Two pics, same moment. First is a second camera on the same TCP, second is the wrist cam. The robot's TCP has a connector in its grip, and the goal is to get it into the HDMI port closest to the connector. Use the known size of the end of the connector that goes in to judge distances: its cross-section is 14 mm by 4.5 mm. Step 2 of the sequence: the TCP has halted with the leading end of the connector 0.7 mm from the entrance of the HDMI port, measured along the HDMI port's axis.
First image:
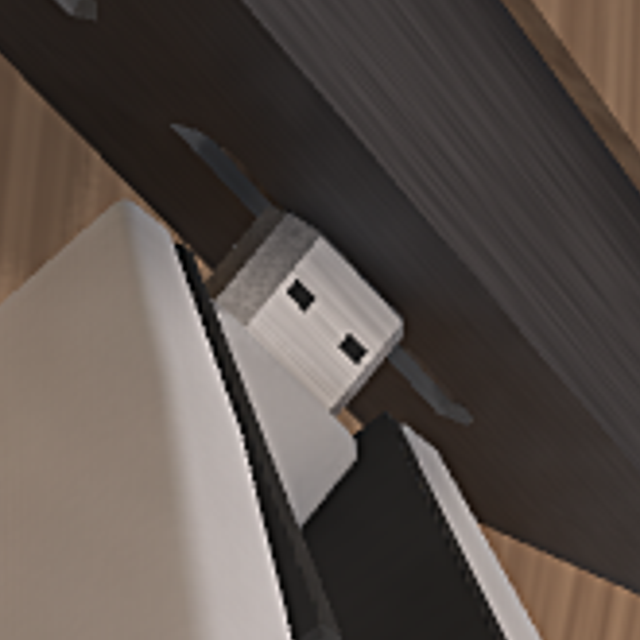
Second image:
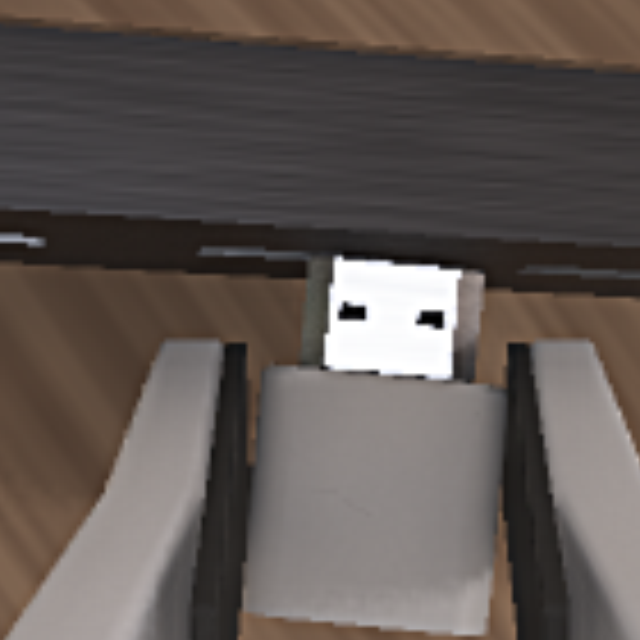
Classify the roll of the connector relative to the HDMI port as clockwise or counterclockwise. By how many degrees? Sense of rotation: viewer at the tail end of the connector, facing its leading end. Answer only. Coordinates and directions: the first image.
11.3° counterclockwise

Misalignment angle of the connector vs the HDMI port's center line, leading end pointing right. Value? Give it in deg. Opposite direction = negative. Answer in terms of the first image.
4.9

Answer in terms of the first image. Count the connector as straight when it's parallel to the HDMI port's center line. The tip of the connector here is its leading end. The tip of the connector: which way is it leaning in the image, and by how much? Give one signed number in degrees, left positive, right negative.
-4.9°

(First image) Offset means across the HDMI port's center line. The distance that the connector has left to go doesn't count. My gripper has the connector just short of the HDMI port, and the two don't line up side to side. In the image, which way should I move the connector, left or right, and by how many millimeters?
Left, 9.1 mm

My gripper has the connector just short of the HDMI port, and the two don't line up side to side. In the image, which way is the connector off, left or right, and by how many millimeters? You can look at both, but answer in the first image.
Right, 9.1 mm

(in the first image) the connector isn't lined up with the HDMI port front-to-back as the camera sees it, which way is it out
back, away from the camera

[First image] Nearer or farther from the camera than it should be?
farther

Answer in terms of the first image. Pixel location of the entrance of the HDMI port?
(246, 187)

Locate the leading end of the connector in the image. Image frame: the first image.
(345, 270)

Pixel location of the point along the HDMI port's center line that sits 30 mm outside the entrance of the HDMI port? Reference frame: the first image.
(10, 527)

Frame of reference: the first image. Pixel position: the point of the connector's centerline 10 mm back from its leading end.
(258, 376)

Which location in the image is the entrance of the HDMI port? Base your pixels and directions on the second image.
(289, 255)

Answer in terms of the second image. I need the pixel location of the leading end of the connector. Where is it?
(397, 262)

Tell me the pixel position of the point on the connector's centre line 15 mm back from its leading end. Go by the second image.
(379, 450)

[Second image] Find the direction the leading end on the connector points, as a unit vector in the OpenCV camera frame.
[0.10, -0.99, 0.04]

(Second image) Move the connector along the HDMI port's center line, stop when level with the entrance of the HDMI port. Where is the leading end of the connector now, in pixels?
(397, 254)

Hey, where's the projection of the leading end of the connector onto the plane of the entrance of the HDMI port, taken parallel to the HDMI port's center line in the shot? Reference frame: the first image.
(350, 263)

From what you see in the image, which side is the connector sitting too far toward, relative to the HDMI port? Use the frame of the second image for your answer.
The right

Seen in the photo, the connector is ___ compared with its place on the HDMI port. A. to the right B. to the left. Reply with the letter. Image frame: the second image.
A
